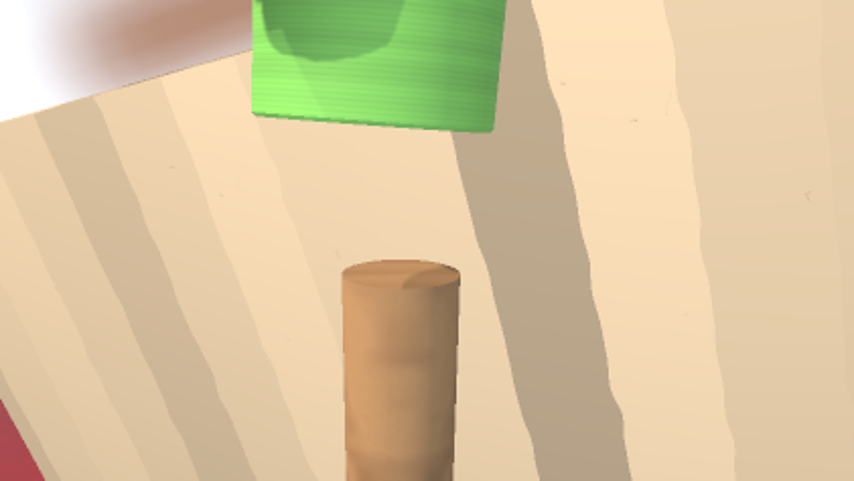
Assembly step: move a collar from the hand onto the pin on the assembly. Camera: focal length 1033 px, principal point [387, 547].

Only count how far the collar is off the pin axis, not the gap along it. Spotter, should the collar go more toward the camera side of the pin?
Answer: No
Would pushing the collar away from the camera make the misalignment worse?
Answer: No
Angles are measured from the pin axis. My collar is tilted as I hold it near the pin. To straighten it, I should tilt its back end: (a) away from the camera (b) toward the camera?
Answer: b
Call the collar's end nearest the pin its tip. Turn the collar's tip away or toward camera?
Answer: away
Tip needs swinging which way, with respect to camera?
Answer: Away from the camera.
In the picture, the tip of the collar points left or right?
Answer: left
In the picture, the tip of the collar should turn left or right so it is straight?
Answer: right
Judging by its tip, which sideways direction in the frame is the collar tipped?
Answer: Left
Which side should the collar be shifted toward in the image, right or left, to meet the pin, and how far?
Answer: Right, 2.4 mm
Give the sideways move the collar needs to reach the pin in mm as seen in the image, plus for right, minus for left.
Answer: +2.4 mm
